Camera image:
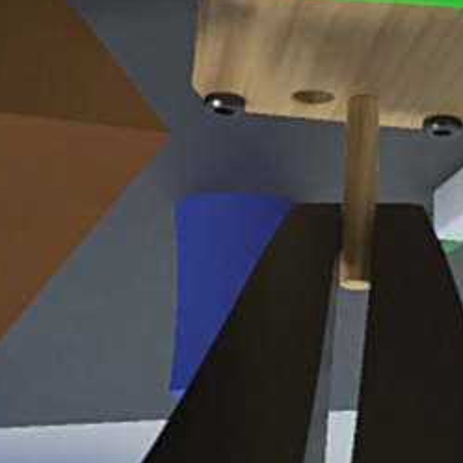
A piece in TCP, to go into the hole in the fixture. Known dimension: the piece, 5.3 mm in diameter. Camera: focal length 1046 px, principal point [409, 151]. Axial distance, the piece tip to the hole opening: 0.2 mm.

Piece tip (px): [363, 100]
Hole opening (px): [313, 98]
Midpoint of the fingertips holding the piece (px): [359, 213]
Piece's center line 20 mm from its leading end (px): [359, 219]
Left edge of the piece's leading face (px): [346, 99]
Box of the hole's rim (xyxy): [292, 90, 334, 106]
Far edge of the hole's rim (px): [313, 106]
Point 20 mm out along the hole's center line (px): [307, 218]
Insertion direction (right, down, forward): [0.01, -0.94, 0.33]
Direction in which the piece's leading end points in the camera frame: [0.01, -0.94, 0.33]
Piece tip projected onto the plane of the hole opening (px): [363, 99]
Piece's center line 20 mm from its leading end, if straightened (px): [359, 219]
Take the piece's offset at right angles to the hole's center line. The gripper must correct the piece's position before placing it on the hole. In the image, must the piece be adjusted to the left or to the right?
To the left
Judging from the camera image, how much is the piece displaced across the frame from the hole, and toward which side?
8 mm toward the right
